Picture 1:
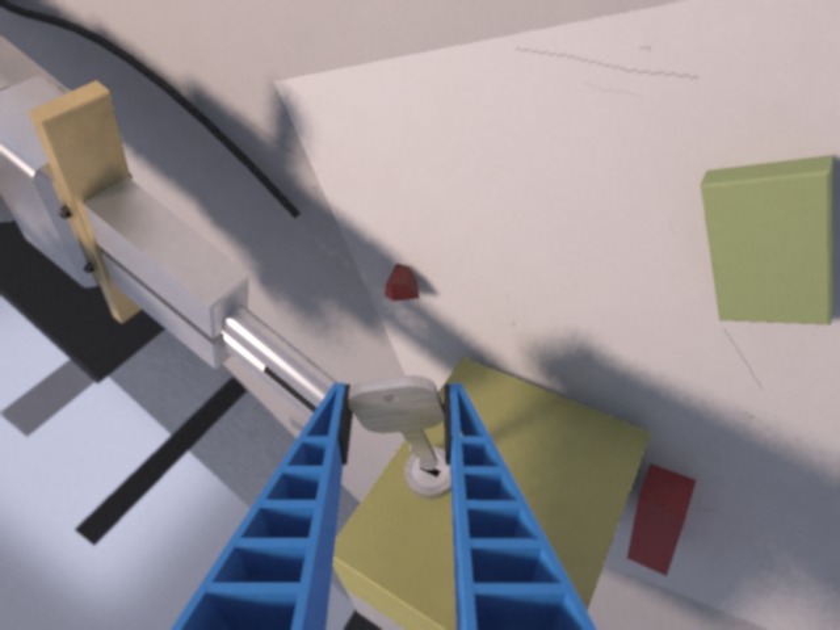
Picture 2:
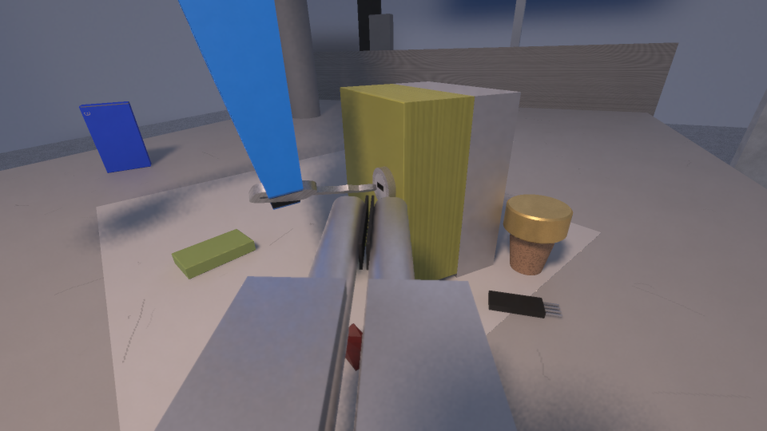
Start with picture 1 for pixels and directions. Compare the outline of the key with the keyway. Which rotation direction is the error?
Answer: Counterclockwise
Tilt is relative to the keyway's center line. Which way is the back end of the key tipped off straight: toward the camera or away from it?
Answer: The back end is tipped toward the camera.
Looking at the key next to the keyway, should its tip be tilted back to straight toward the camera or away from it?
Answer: Its tip should be tilted back toward the camera.
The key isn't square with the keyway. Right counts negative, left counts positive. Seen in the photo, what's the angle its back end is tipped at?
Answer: 9°
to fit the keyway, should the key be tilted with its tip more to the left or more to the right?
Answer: left
